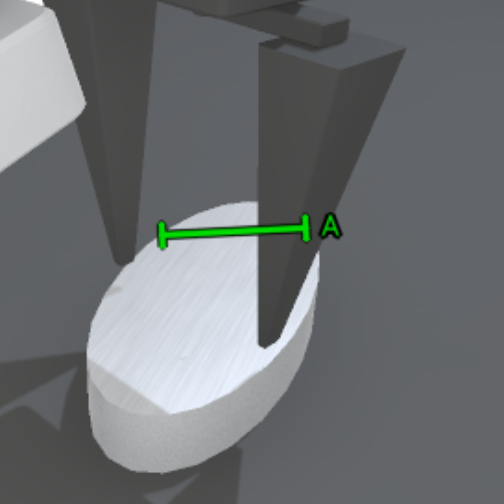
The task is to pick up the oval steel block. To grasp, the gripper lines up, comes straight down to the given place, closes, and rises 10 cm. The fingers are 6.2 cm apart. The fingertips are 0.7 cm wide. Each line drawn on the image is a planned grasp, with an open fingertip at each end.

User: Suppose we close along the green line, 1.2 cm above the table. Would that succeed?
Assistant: No.
